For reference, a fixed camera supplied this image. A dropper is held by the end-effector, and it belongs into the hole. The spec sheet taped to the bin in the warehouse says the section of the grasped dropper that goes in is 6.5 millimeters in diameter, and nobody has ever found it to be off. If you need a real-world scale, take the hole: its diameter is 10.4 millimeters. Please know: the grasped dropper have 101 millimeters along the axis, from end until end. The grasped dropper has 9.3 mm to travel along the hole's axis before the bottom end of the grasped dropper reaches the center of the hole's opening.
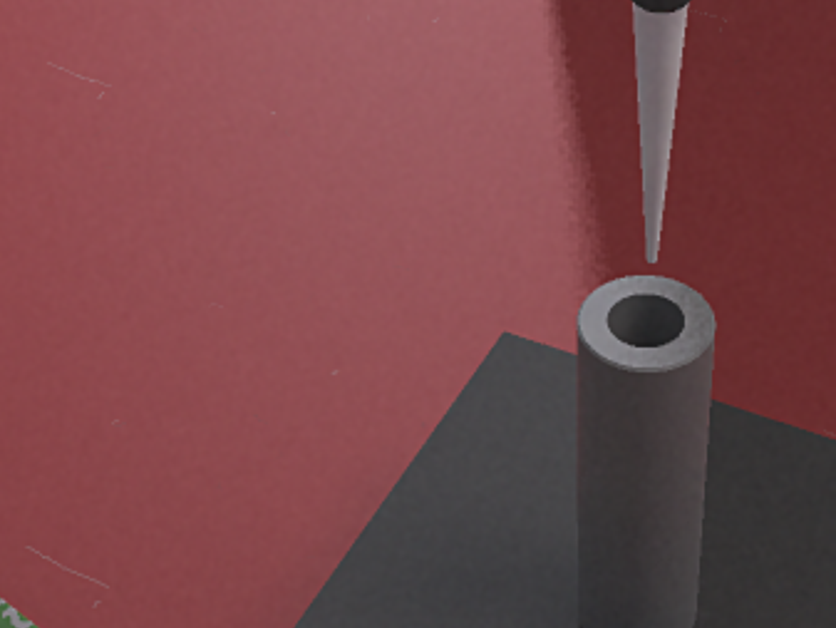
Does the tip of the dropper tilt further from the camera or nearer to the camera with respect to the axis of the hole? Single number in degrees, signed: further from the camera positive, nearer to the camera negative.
0.0
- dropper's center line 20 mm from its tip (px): (655, 138)

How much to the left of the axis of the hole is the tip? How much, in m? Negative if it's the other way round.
-0.0005
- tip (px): (651, 260)
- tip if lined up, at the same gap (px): (647, 268)

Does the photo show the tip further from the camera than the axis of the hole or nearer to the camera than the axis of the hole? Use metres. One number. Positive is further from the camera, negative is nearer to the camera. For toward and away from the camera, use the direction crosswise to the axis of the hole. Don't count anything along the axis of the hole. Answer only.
+0.0016

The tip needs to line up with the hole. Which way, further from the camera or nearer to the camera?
nearer
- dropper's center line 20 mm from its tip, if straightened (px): (655, 138)
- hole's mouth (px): (645, 320)
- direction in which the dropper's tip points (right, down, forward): [-0.01, 0.74, 0.67]
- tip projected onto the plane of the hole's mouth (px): (650, 312)
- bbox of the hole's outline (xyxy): [606, 293, 685, 348]
